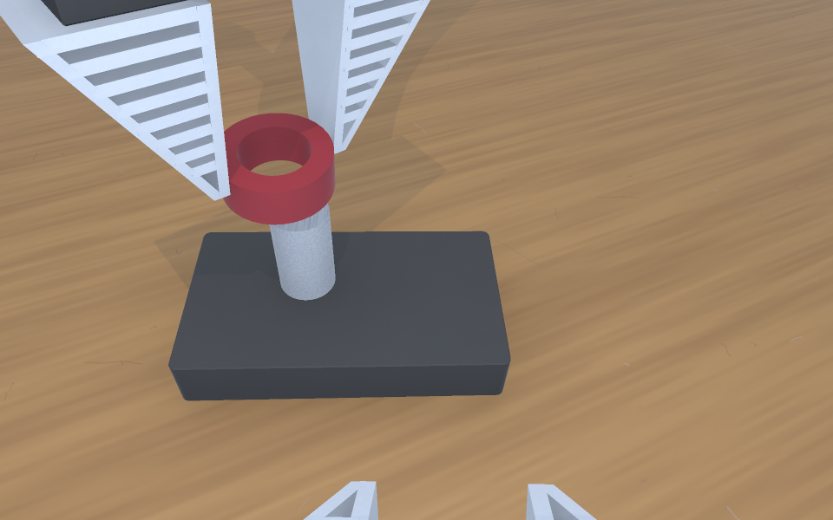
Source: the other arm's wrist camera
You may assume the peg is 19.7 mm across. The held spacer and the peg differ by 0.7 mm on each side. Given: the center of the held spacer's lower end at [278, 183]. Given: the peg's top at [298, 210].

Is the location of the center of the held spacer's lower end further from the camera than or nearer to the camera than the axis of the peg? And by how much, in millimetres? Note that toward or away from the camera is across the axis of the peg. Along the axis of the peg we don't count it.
Nearer, 1 mm
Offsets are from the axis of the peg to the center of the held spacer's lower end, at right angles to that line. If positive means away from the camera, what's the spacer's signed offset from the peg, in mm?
-1 mm
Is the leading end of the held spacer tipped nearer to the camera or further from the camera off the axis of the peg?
Further
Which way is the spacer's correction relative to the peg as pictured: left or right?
Right
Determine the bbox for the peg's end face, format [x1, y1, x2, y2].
[267, 190, 329, 231]
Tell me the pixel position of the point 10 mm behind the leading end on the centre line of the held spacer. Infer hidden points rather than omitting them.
[275, 159]
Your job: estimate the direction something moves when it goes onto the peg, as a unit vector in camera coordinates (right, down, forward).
[-0.04, 0.69, 0.73]
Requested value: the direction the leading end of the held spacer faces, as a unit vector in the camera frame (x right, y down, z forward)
[-0.08, 0.62, 0.78]
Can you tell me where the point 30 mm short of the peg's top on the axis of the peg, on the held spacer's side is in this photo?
[287, 132]
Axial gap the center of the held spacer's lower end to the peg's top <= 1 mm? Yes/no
No
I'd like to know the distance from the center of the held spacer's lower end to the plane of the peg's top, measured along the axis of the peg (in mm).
13 mm
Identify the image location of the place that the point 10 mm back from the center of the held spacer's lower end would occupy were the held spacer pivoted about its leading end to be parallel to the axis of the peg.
[274, 157]
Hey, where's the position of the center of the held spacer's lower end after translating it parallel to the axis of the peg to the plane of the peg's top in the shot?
[283, 214]
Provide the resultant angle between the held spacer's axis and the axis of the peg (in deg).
5°
